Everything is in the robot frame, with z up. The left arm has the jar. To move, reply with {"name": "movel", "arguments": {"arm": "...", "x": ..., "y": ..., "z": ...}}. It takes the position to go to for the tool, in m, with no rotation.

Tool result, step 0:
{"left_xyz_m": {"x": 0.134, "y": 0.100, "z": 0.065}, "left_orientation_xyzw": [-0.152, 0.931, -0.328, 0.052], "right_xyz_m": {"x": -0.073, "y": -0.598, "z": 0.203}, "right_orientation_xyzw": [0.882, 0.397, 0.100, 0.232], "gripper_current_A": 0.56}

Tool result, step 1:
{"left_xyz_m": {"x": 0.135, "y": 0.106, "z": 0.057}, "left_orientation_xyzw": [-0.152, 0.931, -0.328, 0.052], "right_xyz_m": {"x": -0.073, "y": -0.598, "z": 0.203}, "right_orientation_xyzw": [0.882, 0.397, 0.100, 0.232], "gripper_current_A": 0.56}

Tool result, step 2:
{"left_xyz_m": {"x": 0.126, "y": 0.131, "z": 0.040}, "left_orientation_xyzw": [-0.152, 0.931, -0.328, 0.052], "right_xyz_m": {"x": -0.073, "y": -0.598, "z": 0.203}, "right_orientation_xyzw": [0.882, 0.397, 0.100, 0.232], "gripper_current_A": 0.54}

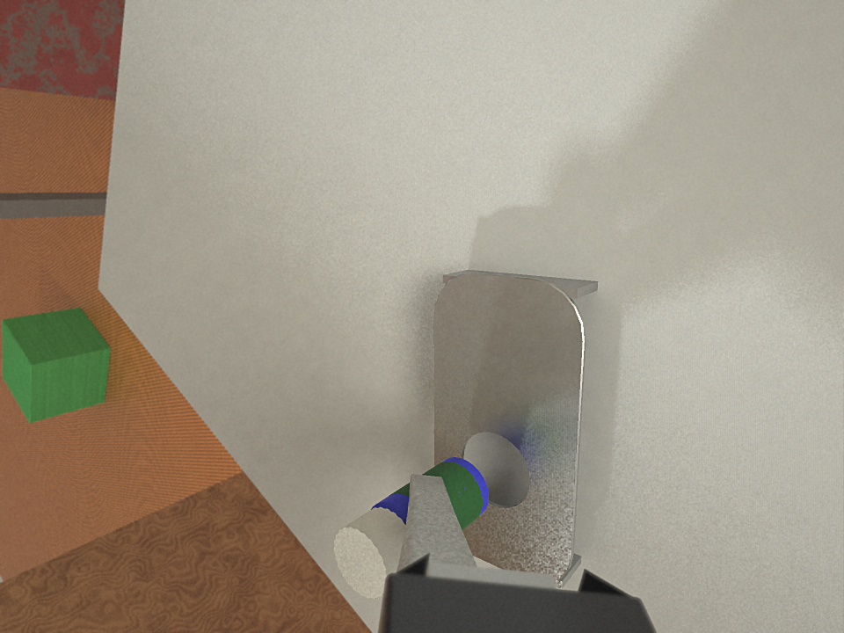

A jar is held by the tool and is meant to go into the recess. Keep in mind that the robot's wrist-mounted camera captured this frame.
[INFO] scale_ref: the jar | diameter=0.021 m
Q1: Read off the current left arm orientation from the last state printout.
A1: [-0.152, 0.931, -0.328, 0.052]
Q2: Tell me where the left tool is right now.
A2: {"x": 0.126, "y": 0.131, "z": 0.040}
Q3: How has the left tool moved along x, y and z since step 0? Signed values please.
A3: {"x": -0.008, "y": 0.031, "z": -0.025}
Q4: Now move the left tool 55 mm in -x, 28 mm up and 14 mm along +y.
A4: {"name": "movel", "arguments": {"arm": "left", "x": 0.071, "y": 0.145, "z": 0.068}}
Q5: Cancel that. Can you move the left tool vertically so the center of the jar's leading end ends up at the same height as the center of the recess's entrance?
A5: {"name": "movel", "arguments": {"arm": "left", "x": 0.126, "y": 0.131, "z": 0.027}}
